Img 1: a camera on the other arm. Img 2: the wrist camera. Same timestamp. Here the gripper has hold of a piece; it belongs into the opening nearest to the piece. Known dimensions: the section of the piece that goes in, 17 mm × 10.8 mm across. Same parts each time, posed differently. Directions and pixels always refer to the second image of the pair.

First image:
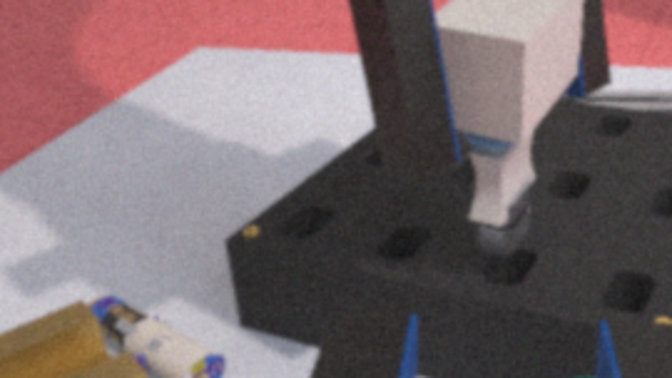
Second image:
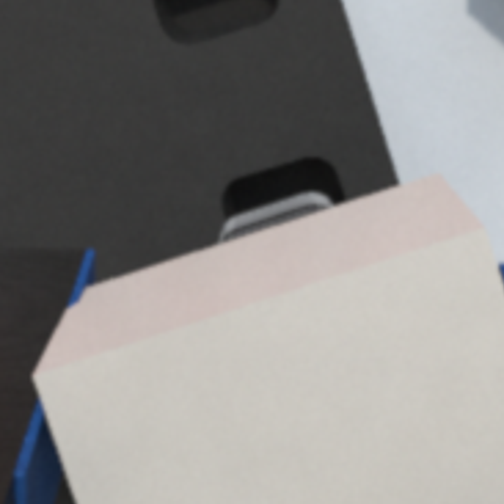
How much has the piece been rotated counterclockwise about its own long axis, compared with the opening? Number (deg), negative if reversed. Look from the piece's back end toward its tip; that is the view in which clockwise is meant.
+0.4

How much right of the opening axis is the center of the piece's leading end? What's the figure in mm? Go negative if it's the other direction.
-0.1

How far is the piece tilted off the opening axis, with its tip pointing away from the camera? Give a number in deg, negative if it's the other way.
+5.1

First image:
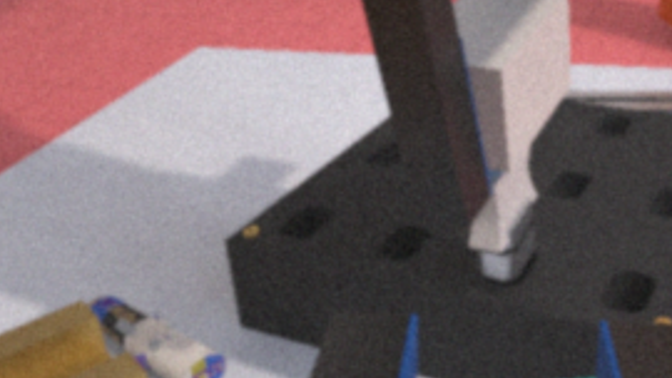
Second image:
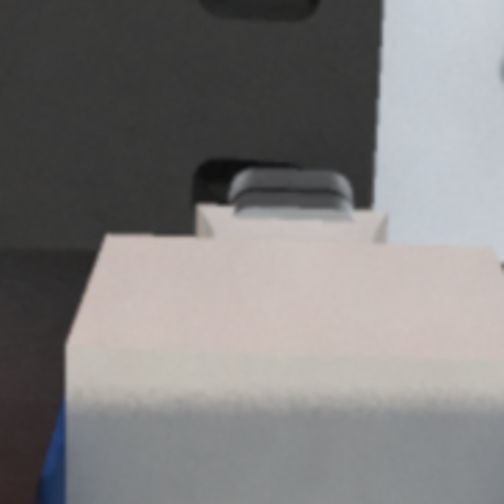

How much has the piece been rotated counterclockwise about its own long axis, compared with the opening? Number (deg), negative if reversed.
0.0

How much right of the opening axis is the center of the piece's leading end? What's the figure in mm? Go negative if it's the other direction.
+5.6

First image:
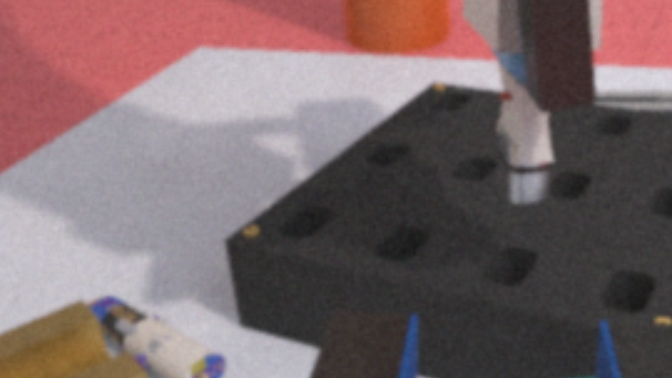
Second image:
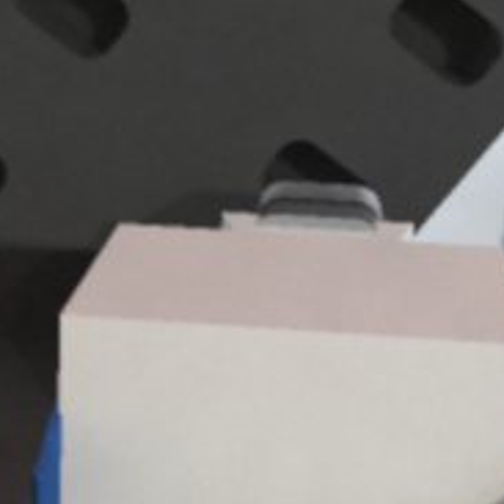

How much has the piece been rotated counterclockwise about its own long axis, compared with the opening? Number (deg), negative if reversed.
+36.1

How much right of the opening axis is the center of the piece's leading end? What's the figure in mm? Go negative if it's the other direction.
0.0

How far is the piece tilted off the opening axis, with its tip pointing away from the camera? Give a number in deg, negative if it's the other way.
+3.8

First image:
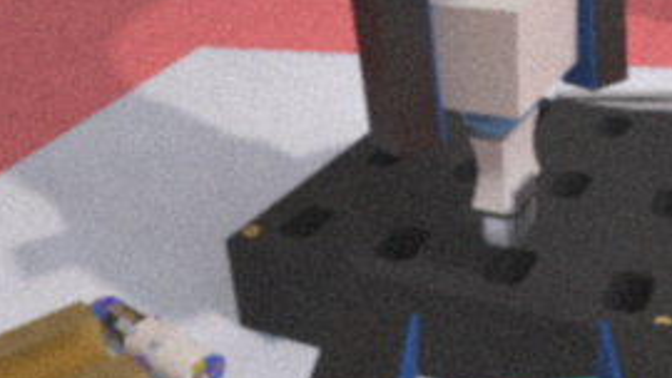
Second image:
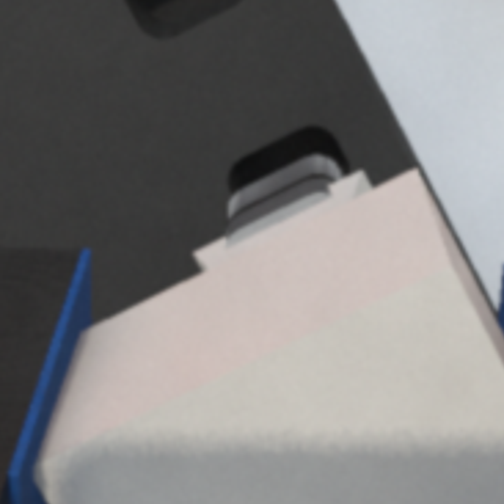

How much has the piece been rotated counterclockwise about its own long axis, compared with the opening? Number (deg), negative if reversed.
0.0

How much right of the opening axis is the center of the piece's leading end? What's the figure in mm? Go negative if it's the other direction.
+0.1

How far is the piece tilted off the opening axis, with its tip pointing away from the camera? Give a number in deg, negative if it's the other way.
-0.2

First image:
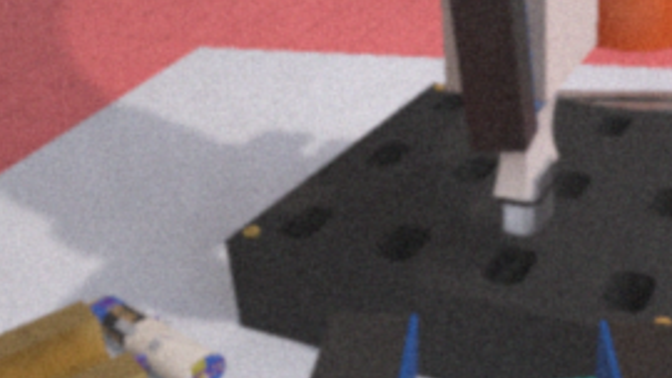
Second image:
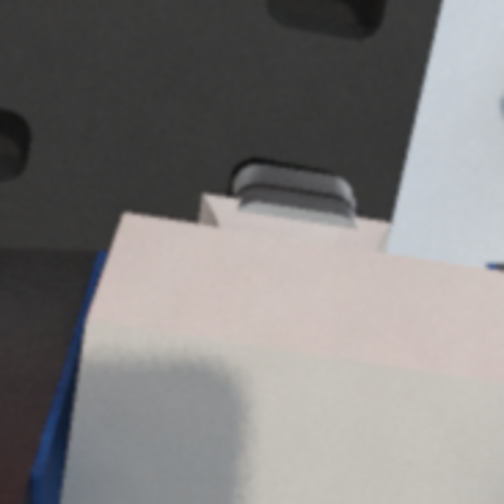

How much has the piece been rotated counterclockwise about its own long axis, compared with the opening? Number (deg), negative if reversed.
+2.0

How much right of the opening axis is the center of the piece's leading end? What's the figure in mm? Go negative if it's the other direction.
+0.9

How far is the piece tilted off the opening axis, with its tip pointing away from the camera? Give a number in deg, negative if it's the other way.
0.0

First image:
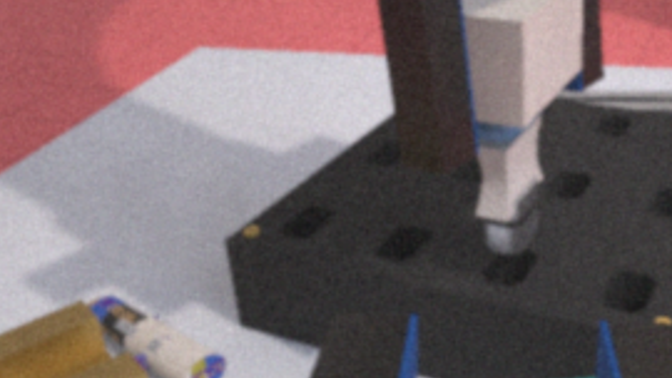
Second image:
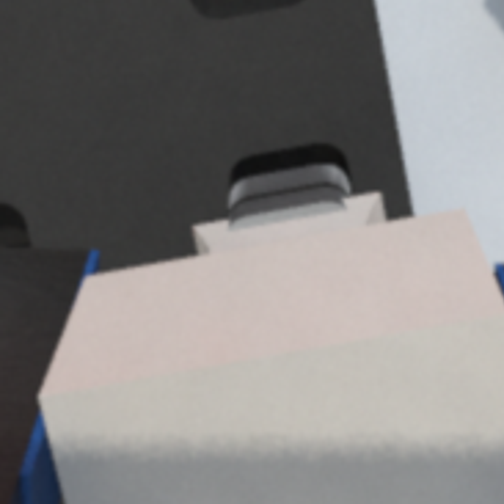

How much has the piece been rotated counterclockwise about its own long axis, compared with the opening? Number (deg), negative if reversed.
0.0

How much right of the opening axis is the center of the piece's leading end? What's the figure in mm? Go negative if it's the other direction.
0.0

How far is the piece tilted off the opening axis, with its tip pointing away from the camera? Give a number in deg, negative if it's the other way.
+0.2
